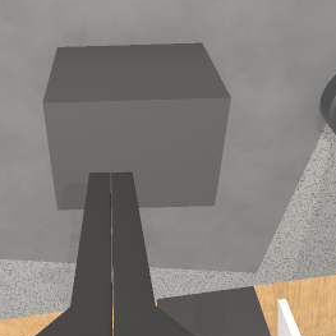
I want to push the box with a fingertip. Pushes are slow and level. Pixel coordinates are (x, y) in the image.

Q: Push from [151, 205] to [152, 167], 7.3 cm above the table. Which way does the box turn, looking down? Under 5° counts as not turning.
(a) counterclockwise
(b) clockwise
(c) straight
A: a

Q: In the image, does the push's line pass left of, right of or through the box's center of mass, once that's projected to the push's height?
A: Right of it

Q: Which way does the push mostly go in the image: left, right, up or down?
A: up
